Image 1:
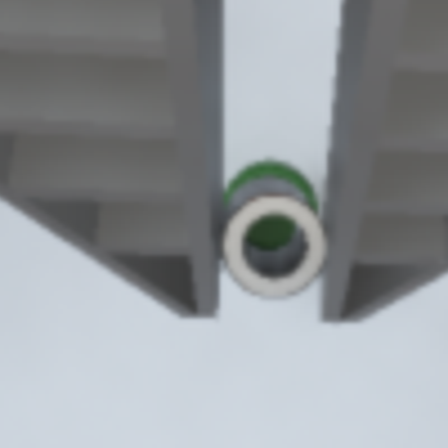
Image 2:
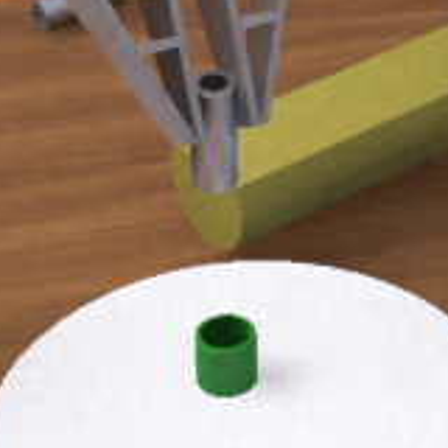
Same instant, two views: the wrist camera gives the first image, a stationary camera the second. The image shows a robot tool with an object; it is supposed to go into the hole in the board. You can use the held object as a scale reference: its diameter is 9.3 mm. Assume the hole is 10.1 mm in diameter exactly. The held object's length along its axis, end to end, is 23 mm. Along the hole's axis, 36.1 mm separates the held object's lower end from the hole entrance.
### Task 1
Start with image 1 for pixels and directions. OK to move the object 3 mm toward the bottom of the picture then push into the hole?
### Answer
Yes. It's already straight, so go ahead.
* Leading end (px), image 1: (268, 222)
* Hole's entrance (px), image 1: (269, 215)
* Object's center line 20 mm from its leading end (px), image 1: (274, 243)
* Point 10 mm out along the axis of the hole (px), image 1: (268, 223)
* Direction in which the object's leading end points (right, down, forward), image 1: [-0.10, -0.06, 0.99]
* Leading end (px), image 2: (214, 179)
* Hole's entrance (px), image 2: (225, 332)
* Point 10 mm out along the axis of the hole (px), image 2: (223, 293)
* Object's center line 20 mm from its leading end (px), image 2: (213, 93)
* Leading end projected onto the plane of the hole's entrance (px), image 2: (219, 324)
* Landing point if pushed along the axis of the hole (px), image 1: (270, 193)
